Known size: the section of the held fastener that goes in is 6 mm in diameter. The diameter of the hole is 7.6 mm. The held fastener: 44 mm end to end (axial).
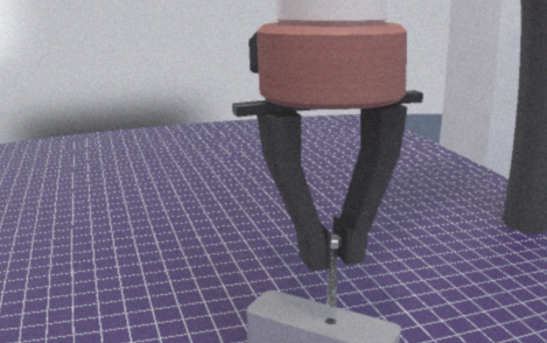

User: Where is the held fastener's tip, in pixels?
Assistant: [331, 304]
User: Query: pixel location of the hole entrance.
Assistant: [330, 321]
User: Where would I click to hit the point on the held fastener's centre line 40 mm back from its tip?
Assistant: [332, 244]
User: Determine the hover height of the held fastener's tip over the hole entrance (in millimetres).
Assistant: 11.4 mm
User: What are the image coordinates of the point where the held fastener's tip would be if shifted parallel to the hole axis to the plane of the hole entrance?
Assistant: [330, 320]
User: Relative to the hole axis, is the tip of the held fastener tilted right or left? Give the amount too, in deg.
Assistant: right, 2°
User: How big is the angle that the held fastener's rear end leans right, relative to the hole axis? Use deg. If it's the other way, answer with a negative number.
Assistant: -2
